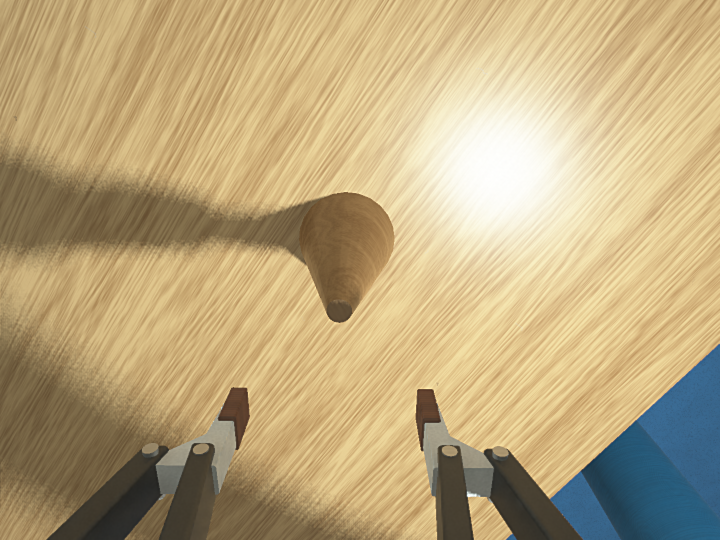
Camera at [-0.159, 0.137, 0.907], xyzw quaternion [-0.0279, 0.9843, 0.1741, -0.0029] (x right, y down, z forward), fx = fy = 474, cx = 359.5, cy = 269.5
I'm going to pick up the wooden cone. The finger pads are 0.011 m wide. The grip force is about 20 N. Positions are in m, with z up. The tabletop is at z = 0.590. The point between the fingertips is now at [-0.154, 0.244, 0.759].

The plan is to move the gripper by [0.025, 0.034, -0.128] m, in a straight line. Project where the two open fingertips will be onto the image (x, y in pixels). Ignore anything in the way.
[255, 325] and [351, 326]

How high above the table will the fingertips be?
0.041 m

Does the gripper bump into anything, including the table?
No

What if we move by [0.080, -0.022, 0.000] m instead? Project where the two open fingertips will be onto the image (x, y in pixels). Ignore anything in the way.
[19, 339] and [195, 341]

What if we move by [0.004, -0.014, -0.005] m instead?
[240, 362] and [407, 363]
